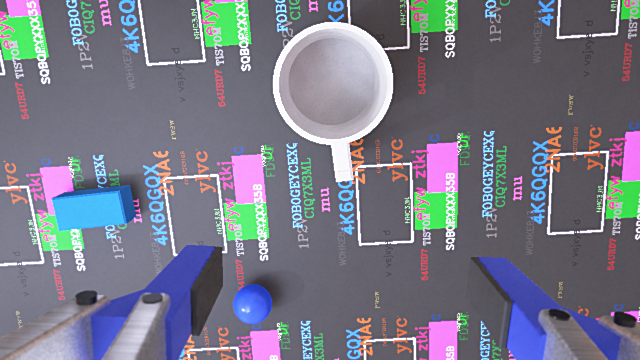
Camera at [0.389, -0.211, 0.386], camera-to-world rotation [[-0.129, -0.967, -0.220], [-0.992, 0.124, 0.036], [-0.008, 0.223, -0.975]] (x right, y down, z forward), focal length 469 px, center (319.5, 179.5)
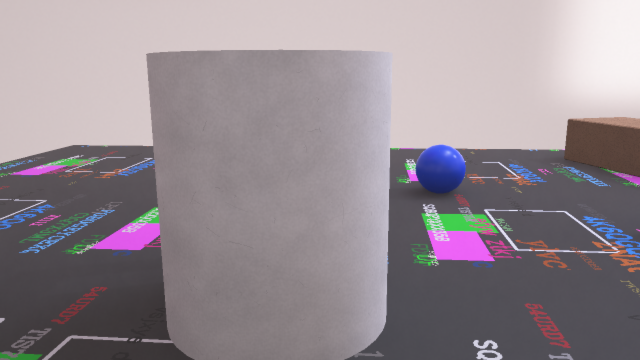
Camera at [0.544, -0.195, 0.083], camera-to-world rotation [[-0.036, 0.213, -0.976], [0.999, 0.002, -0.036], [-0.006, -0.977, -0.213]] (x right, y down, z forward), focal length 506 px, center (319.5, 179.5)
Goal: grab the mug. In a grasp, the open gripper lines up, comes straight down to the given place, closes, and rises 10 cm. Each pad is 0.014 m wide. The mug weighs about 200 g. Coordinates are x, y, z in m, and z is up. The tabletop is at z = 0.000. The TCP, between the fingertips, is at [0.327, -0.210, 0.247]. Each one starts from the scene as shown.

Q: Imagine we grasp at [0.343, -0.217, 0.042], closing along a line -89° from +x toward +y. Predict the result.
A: It's held firmly, and lifts cleanly.

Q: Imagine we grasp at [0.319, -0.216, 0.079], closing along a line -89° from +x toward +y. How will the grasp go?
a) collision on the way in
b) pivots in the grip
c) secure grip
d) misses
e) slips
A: d

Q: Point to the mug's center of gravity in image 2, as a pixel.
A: [278, 202]

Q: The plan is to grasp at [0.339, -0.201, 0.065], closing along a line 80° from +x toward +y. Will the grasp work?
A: Yes
